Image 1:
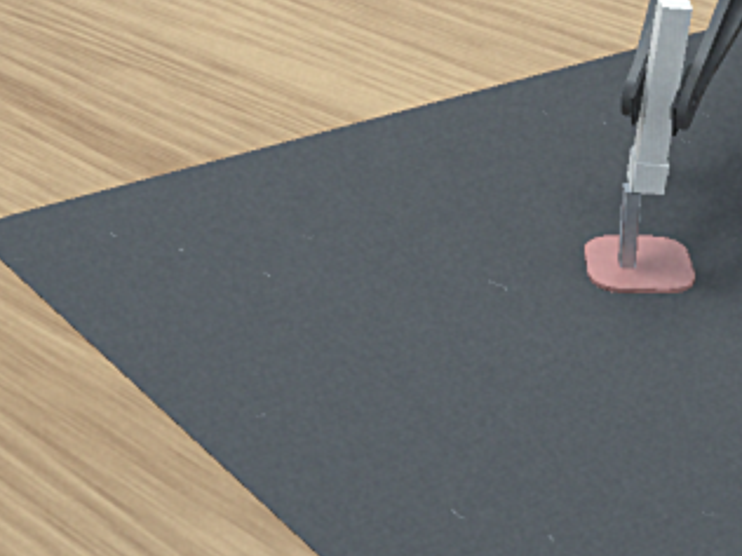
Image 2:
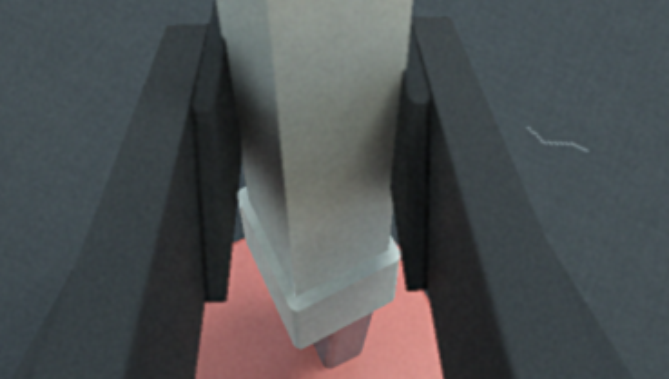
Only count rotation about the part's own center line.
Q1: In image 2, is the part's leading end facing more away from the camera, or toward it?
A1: Away

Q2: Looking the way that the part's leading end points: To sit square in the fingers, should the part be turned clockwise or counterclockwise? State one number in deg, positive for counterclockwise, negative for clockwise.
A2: -24

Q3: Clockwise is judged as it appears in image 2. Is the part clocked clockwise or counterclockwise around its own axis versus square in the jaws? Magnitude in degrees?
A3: Counterclockwise, 24 degrees

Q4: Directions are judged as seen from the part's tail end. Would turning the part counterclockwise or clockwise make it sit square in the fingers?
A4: Clockwise

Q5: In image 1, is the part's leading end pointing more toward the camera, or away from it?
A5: Away

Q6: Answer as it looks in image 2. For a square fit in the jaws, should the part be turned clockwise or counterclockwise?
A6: Clockwise
